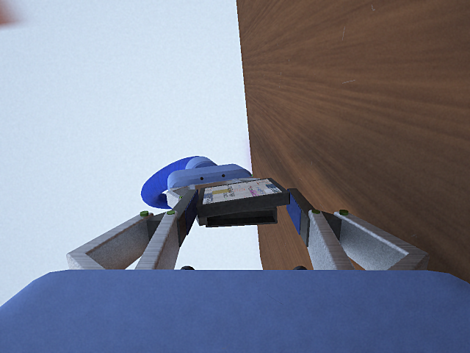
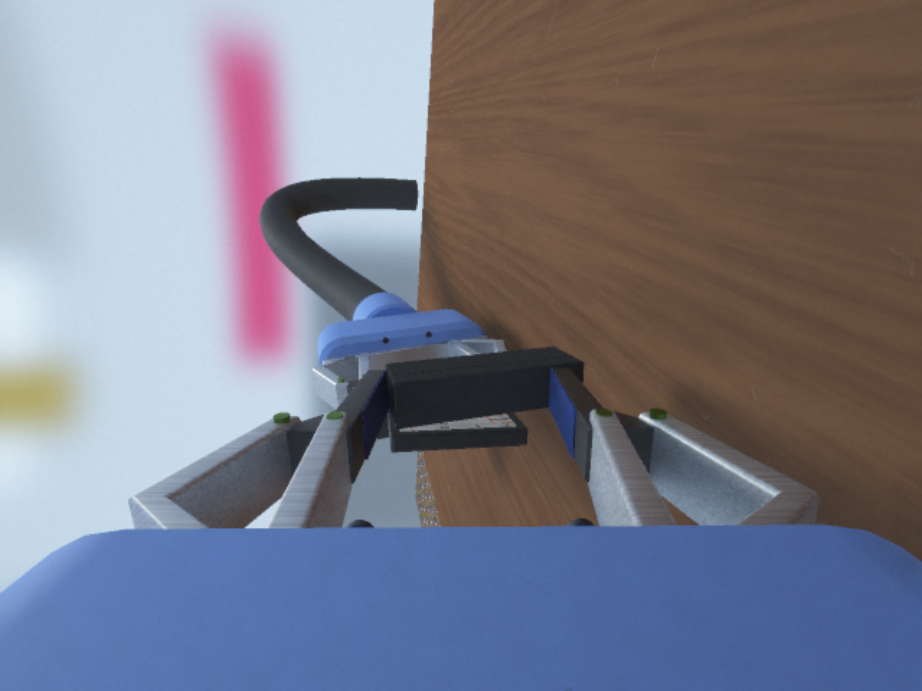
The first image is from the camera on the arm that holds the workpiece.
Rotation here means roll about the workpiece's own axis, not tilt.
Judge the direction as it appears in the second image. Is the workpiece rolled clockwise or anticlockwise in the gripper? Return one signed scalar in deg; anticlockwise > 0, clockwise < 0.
-7
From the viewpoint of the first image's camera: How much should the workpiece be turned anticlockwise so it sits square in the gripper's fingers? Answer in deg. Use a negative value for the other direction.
-7
